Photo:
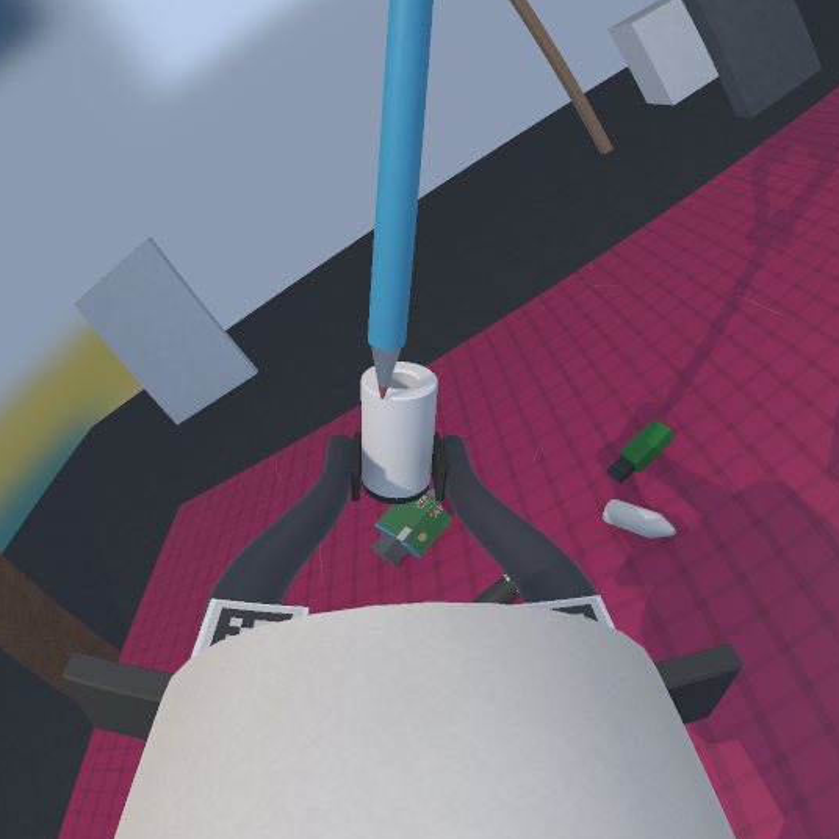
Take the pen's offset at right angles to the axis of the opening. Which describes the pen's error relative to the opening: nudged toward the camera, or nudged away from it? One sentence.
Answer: It's nudged toward the camera.
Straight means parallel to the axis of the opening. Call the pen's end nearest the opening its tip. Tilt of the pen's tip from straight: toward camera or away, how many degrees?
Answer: Away, 2°
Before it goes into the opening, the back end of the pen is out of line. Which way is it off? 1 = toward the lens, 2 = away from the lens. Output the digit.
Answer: 1
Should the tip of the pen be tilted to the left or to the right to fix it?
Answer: The tip should be tilted to the right.
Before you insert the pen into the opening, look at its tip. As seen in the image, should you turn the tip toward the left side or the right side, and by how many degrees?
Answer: The right side, 3 degrees
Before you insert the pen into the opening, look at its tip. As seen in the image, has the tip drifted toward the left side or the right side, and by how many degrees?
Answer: The left side, 3 degrees
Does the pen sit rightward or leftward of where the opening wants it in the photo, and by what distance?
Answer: Leftward, 4 mm
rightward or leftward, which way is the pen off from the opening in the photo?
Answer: leftward
